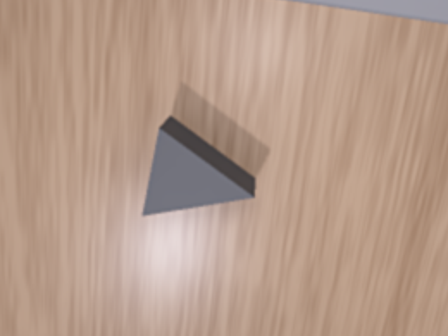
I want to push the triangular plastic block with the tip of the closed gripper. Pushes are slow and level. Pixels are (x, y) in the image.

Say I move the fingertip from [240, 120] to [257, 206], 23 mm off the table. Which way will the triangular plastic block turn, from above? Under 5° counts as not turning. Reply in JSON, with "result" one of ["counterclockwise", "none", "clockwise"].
{"result": "clockwise"}
